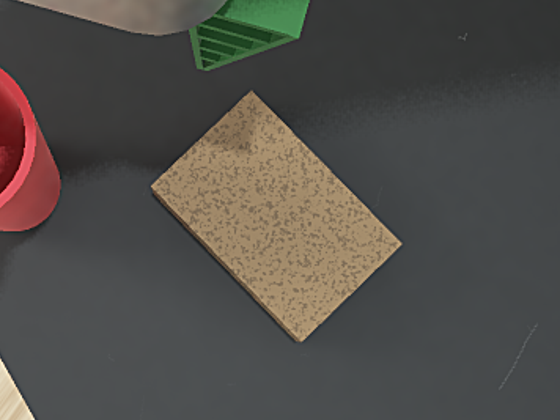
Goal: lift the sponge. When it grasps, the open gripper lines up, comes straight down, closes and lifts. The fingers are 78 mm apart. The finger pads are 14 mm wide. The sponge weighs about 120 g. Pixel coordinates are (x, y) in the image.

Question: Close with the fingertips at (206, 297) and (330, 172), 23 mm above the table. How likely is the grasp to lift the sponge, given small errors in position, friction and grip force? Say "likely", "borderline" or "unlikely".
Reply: borderline
